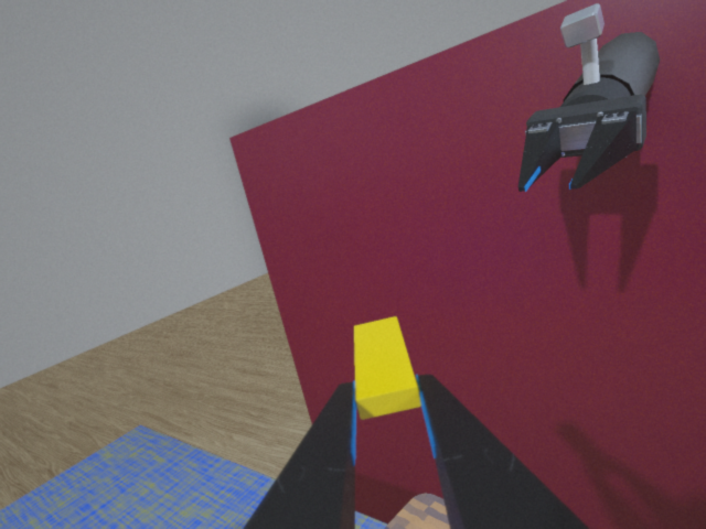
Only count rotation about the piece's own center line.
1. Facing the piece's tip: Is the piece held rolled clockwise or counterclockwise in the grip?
clockwise

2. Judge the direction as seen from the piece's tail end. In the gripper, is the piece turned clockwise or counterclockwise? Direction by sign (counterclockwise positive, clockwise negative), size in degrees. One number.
6.5

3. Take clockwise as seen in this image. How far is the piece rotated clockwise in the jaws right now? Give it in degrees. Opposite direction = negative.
-6.5
